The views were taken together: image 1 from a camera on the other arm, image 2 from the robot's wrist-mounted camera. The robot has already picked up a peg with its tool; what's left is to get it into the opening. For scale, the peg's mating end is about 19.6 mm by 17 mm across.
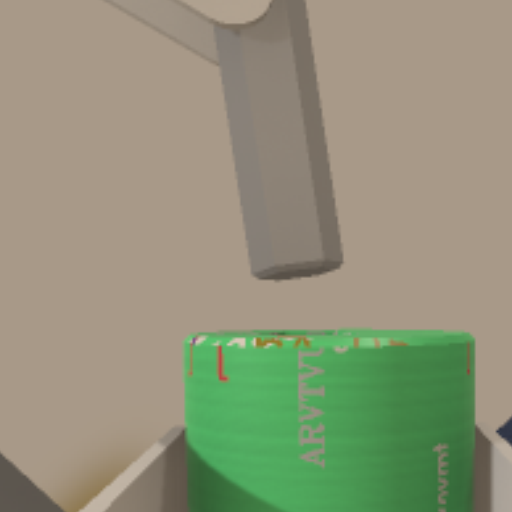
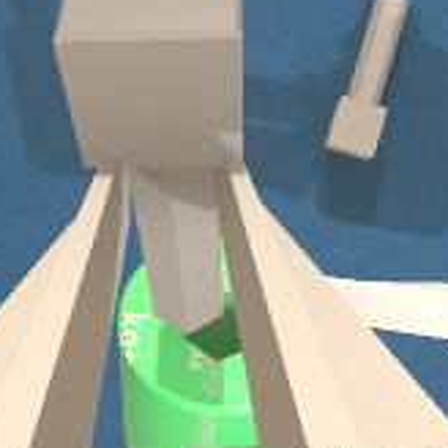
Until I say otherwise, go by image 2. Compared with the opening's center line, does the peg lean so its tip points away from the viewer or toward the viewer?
away
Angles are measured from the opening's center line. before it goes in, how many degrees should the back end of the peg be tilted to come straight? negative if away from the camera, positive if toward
-8°
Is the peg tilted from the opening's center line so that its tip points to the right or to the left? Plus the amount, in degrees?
right, 4 degrees
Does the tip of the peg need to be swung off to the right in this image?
No.
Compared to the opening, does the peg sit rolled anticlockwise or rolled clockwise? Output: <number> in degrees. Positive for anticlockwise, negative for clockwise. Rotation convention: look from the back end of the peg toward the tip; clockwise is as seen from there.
5
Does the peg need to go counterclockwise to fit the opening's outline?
No
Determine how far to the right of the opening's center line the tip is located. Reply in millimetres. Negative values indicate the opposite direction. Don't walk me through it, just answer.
-8.8
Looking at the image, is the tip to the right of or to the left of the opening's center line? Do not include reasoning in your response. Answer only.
left
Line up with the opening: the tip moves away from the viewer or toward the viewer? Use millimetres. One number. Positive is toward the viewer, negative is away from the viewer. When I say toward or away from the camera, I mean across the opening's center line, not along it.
-2.0
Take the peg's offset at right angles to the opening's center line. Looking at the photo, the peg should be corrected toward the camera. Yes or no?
No
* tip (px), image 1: (298, 274)
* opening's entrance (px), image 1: (309, 333)
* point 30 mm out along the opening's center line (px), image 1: (307, 179)
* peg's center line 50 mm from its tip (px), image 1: (262, 34)
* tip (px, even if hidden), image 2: (189, 300)
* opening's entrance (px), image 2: (221, 324)
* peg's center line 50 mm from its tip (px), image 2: (175, 180)
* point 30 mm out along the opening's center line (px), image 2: (227, 251)
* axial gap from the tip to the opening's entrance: 12.2 mm
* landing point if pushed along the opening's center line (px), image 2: (188, 328)
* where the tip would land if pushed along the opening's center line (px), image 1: (299, 331)
